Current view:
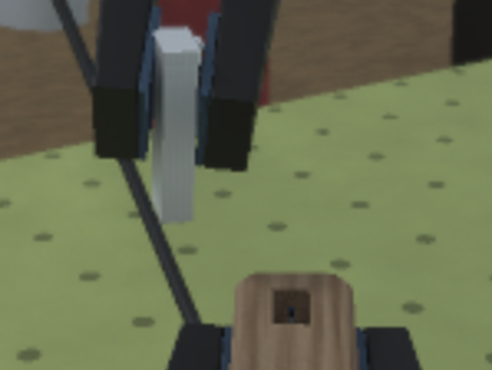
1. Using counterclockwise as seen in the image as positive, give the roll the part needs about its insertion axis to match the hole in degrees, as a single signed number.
-16

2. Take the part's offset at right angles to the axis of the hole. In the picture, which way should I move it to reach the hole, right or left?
right

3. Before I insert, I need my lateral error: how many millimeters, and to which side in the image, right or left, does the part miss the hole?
17.4 mm, left

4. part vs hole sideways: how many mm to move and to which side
17.4 mm, right

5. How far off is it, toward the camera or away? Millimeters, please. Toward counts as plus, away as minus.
-22.6 mm

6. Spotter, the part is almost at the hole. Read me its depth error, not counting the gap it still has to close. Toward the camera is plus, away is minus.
-22.6 mm

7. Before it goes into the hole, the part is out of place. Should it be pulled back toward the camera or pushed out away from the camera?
Pulled back

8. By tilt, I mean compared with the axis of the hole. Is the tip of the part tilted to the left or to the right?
The tip is tilted to the left.

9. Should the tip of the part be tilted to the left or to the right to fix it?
The tip should be tilted to the right.

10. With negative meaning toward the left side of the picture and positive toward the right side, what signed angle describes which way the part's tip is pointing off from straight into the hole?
-3°

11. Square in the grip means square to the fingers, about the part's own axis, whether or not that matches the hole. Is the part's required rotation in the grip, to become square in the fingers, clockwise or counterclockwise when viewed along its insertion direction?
Clockwise

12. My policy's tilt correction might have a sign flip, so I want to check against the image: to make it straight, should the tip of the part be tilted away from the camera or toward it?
The tip should be tilted away from the camera.

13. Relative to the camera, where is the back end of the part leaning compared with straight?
Away from the camera
